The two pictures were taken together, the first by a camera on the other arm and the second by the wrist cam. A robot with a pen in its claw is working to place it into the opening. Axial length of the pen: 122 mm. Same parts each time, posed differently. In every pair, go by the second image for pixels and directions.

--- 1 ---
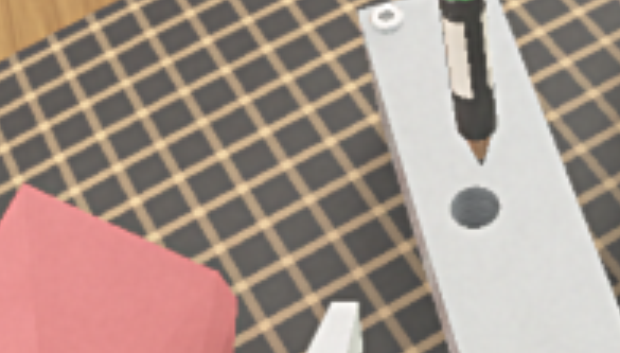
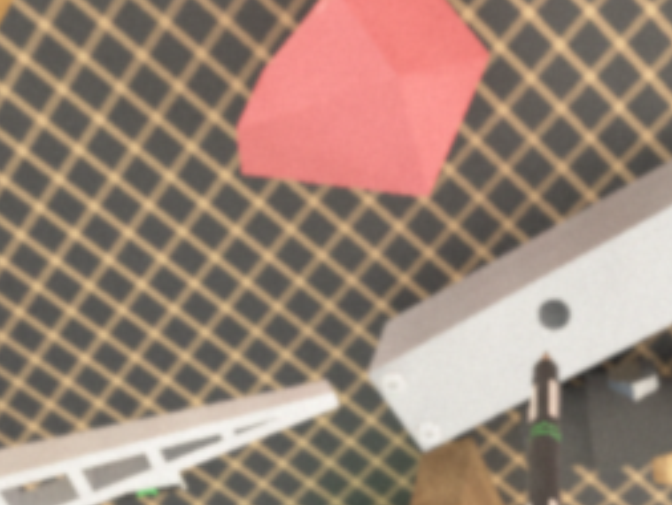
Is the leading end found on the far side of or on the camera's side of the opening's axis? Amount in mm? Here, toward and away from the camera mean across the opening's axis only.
3.2 mm to the far side
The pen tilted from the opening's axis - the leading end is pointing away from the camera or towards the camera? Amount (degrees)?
0°
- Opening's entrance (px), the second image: [554, 314]
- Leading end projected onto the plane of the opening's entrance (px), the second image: [546, 325]
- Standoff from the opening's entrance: 18.2 mm

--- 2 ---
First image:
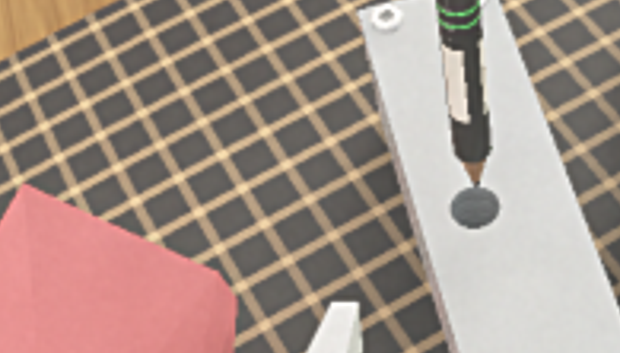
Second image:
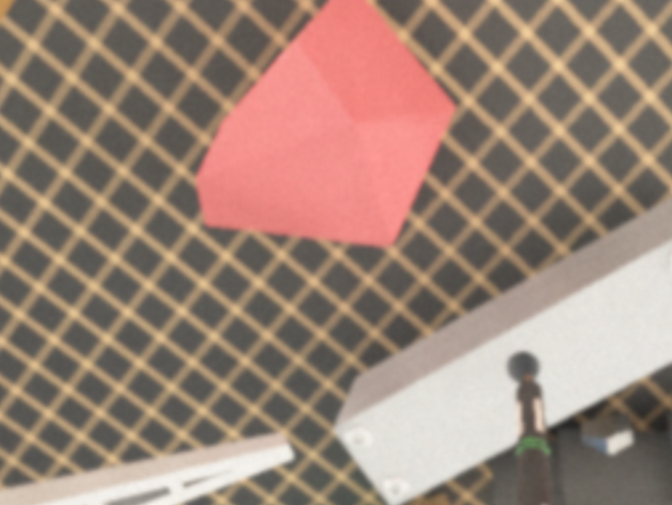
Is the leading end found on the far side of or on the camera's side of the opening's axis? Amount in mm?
0.1 mm to the far side
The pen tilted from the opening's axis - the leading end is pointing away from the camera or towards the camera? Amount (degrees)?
0°
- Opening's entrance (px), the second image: [523, 367]
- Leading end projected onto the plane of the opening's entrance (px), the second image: [528, 368]
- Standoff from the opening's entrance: 4.8 mm

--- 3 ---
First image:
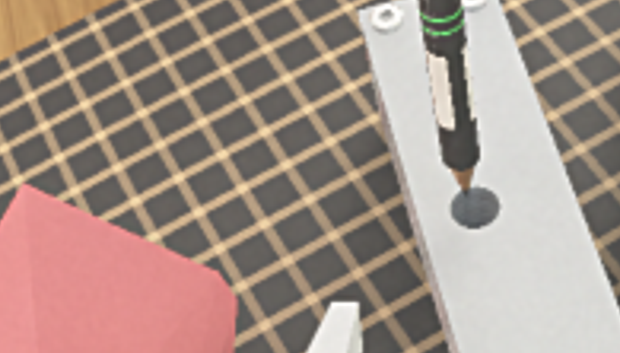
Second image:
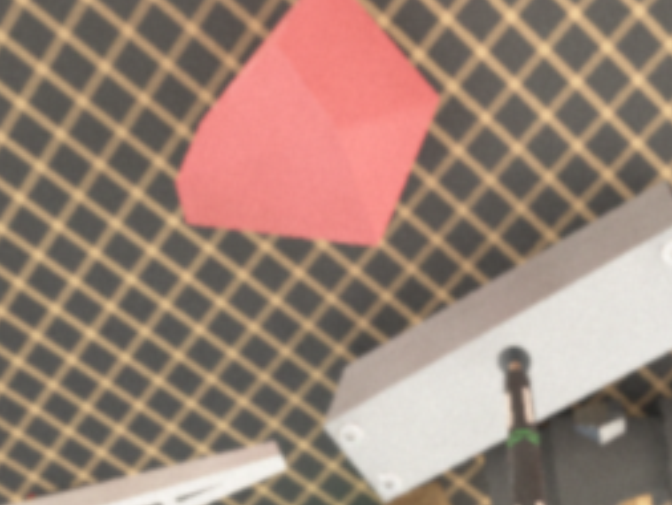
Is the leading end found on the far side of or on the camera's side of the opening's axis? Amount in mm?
1.5 mm to the camera's side
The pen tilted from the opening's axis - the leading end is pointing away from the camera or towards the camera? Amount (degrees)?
1° away
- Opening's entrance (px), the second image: [514, 361]
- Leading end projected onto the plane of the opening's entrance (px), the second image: [515, 356]
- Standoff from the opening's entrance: 3.5 mm
